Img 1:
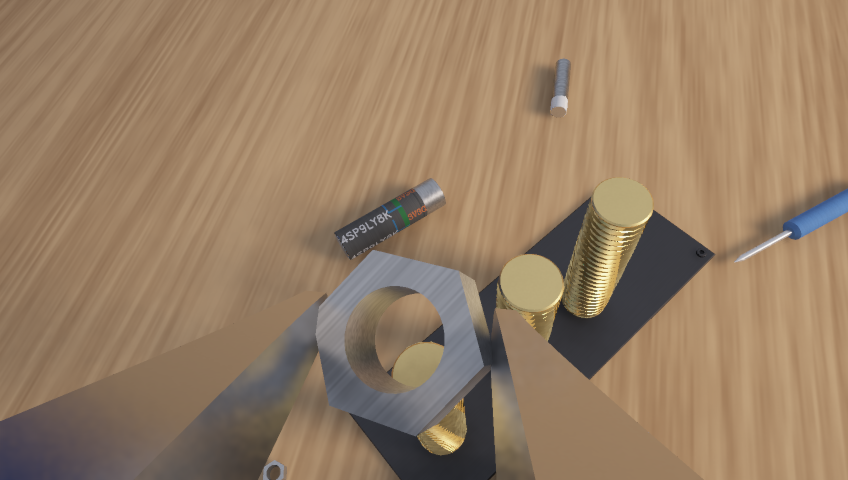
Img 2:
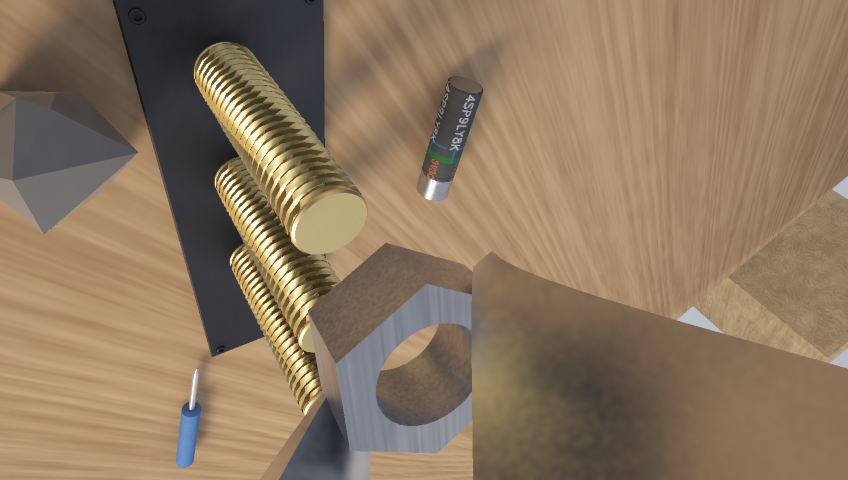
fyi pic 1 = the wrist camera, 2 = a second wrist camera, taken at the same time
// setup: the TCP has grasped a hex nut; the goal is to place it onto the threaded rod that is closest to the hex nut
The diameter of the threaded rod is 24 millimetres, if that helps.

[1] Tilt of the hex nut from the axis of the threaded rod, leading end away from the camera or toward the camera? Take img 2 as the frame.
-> away
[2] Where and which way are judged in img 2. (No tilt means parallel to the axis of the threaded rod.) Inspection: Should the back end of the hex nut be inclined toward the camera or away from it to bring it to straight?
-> The back end should be inclined 22° away from the camera.
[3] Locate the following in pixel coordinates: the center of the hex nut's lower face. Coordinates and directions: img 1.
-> (418, 339)
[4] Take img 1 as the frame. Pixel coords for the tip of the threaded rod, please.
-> (425, 374)
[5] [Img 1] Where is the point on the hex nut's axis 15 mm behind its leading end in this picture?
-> (400, 339)
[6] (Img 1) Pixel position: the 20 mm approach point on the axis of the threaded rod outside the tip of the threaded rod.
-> (419, 355)
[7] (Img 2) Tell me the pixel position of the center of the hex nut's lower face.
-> (393, 325)
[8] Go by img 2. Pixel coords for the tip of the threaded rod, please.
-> (332, 224)
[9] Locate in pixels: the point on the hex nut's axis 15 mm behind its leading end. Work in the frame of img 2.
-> (420, 361)
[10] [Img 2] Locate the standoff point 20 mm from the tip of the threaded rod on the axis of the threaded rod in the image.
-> (366, 273)
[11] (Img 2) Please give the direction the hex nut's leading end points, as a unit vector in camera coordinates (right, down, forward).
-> [-0.44, -0.38, 0.82]
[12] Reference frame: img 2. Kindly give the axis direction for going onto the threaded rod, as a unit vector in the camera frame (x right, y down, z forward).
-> [-0.53, -0.64, 0.56]
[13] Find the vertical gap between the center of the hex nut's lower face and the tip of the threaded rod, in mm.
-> 37.2 mm
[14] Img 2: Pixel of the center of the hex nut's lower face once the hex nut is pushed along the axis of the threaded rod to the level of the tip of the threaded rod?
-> (326, 226)
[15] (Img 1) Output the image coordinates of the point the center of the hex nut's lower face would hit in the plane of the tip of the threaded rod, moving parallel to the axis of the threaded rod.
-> (429, 378)
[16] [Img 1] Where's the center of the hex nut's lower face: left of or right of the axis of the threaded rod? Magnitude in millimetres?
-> right, 0.8 mm
